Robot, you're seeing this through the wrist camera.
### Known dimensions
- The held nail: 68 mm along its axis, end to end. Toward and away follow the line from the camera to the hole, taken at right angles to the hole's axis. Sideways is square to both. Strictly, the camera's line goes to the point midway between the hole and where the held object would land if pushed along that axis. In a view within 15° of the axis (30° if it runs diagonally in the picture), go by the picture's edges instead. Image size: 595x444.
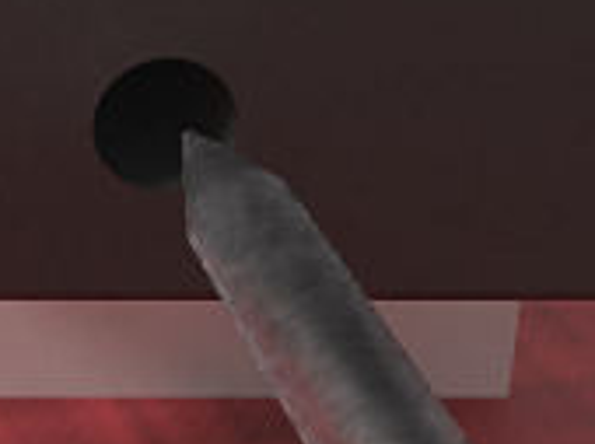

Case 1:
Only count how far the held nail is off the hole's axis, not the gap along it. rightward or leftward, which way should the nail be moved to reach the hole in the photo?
leftward
